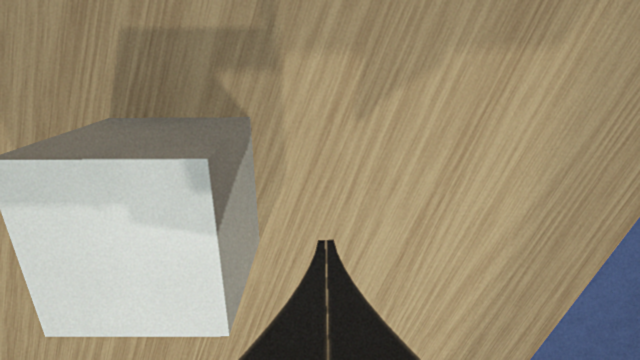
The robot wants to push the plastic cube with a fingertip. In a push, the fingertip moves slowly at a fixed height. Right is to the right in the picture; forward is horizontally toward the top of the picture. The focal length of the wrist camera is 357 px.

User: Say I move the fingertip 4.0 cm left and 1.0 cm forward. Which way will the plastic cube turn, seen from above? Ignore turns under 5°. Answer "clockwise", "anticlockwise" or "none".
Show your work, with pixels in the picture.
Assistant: The push goes from (326, 247) to (178, 216).
In the picture, it goes mostly left.
The center of mass is at (161, 212). Projected to the push's height, it's at (126, 247).
The push's line passes above the center of mass.
Pushing left, above the center of mass, turns it counterclockwise.
Answer: anticlockwise

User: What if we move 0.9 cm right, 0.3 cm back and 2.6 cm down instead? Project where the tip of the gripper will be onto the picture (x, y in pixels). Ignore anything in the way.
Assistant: (349, 216)

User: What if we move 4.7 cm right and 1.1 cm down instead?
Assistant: (479, 228)

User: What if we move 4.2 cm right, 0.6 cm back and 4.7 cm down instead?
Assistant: (426, 198)

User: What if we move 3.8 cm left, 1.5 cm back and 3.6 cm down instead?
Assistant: (226, 231)

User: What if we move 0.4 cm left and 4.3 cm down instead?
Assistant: (315, 189)
